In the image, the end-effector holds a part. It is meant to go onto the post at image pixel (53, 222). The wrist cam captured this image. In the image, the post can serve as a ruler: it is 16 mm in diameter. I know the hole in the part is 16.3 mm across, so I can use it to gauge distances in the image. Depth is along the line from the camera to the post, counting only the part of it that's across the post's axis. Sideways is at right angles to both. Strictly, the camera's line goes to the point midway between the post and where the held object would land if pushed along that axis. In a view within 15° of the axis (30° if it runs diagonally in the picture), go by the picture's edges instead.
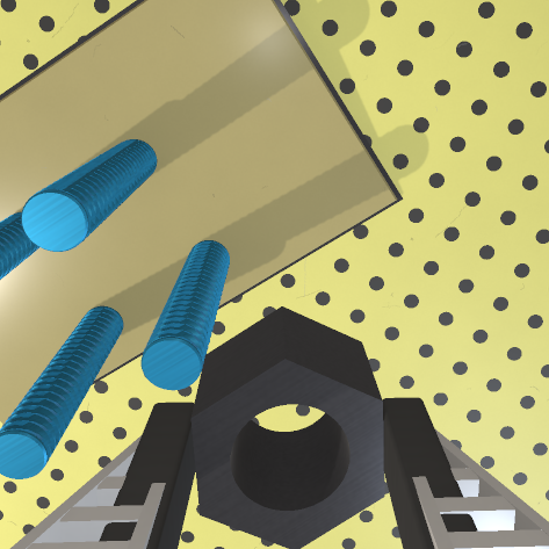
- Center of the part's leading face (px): [286, 388]
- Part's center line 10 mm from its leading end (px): [289, 437]
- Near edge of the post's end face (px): [66, 196]
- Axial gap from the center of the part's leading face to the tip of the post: 34.0 mm
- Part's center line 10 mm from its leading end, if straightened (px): [286, 441]
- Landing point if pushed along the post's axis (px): [286, 280]
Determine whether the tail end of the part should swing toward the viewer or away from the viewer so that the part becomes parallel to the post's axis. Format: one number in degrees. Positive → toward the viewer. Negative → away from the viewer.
-5
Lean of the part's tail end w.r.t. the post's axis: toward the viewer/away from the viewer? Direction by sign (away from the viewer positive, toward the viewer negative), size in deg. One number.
-5
